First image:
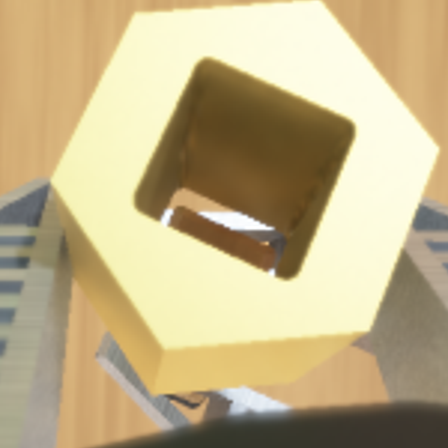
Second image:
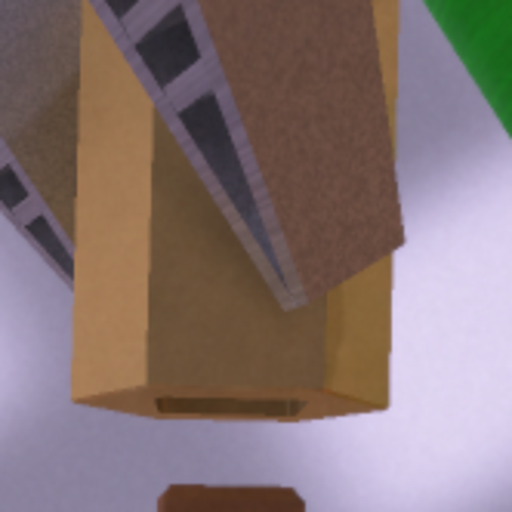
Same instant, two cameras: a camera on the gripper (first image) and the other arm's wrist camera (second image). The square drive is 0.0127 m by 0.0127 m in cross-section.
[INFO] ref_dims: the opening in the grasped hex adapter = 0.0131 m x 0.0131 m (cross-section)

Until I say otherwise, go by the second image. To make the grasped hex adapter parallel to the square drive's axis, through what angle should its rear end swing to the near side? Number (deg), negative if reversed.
0

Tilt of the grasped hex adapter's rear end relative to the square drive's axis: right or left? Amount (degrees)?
0°
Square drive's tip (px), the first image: (205, 276)
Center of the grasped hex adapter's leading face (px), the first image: (208, 266)
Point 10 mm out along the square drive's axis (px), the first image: (211, 261)
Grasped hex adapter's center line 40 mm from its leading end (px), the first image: (241, 178)
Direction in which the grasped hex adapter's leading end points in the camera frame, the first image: [-0.02, 0.39, 0.92]
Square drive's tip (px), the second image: (229, 488)
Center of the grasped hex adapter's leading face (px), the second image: (229, 407)
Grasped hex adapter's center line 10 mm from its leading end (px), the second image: (232, 296)
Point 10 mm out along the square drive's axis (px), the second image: (231, 377)
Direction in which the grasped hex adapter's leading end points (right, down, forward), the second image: [-0.03, 1.00, -0.02]
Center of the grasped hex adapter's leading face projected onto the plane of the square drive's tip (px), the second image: (227, 488)
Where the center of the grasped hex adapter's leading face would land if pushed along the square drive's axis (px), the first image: (204, 277)
